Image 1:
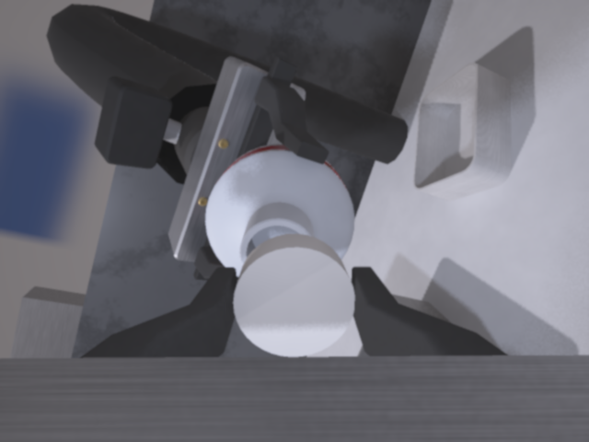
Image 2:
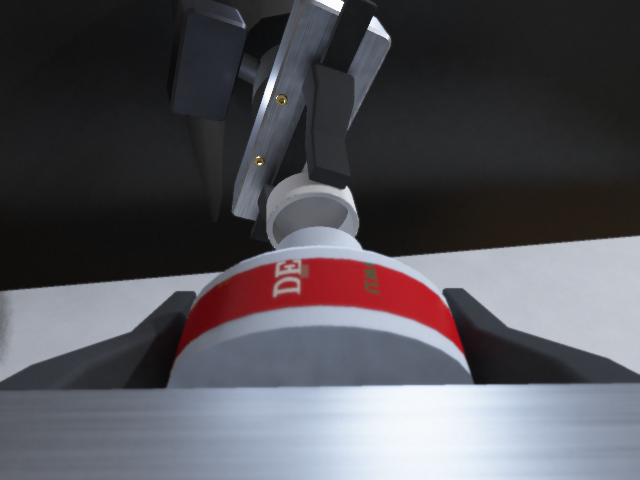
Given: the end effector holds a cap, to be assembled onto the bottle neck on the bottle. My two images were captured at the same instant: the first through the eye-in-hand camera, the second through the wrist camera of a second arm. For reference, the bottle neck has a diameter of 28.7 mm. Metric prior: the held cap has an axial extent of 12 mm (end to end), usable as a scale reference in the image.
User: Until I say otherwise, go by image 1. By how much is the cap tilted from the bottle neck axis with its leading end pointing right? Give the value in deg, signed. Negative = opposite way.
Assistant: -1
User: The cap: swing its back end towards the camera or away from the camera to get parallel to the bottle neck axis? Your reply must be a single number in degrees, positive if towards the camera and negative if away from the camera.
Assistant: -5
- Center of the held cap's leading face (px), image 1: (293, 285)
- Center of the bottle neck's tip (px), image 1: (277, 254)
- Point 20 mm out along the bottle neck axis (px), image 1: (275, 283)
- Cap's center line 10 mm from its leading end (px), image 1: (294, 300)
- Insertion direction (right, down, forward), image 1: [-0.01, -0.35, 0.94]
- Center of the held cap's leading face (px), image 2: (313, 229)
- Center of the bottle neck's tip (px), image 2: (319, 259)
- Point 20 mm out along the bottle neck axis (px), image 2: (318, 219)
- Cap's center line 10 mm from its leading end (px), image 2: (310, 212)
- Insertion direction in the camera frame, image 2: [0.01, 0.67, -0.74]
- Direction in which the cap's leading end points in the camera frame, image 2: [0.11, 0.68, -0.73]
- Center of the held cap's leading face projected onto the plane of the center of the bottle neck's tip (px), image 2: (312, 270)
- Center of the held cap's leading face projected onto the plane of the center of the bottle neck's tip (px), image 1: (293, 255)
